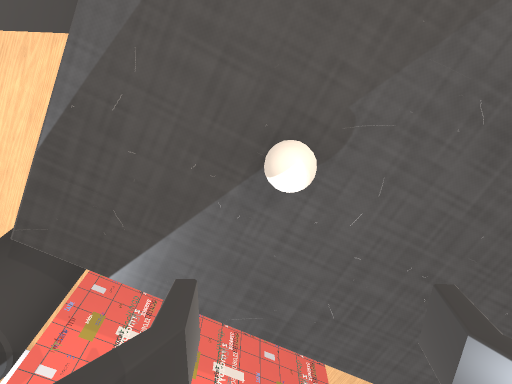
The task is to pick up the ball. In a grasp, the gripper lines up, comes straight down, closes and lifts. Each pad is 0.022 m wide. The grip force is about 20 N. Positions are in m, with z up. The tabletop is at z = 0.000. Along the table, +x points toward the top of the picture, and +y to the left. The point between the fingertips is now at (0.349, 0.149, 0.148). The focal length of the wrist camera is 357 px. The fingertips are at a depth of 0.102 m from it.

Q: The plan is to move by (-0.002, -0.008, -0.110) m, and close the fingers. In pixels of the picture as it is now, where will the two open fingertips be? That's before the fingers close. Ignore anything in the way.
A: (241, 180) and (355, 182)

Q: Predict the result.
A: The fingers miss it, and close on air.

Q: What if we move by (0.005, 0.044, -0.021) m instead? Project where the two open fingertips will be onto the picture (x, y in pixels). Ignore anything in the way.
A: (77, 255) and (271, 259)

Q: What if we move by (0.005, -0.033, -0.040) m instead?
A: (300, 227) and (469, 231)

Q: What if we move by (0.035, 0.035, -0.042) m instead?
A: (112, 151) and (293, 155)

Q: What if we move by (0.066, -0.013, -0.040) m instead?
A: (245, 60) and (448, 64)

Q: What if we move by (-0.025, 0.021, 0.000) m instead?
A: (135, 373) and (342, 377)

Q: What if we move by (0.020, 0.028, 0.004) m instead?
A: (80, 258) and (335, 263)

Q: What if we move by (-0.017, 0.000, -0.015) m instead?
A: (208, 318) and (397, 322)
